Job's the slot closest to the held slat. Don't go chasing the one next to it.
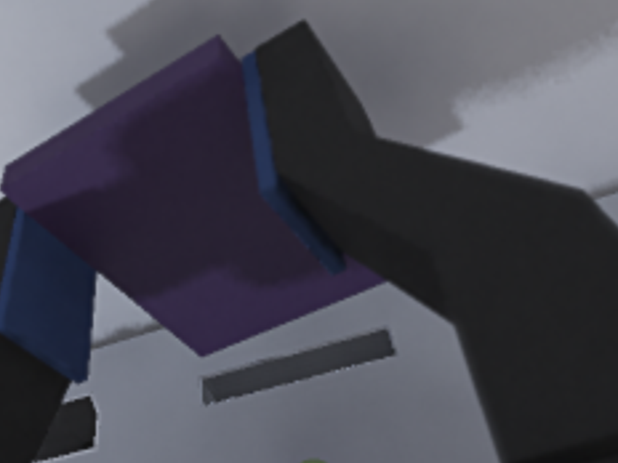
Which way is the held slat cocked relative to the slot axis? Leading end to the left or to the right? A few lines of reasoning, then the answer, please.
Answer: Leading end at (291, 308)
50 mm back along its center line: (134, 149)
If it were straight, that would be at (191, 109)
The difference has a component of 69.1 px to the left
At about 6.4 px/mm, that's 69.1 / 6.4 = 10.8 mm
Its tail end leans asin(10.8 / 50) = 12° that way, so its leading end points to the right
So: Right
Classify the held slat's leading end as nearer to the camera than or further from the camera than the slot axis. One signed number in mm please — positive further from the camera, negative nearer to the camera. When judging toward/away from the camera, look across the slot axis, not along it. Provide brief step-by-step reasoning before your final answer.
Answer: Leading end at (291, 308), slot at (292, 366)
Gap along the axis ≈ 23.1 mm
Pushed straight in, it lands at (325, 376)
Its miss has a component of 23.4 px nearer to the camera
Scale that way ≈ 3.79 px/mm
Offset = 23.4 / 3.79 = 6.2 mm
So: -6.2
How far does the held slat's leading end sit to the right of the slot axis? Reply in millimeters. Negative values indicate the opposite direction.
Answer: 5.2
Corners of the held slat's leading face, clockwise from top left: (200, 334), (389, 254), (396, 279), (202, 358)
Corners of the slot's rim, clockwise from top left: (201, 378), (386, 327), (394, 353), (202, 404)
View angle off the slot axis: 39°
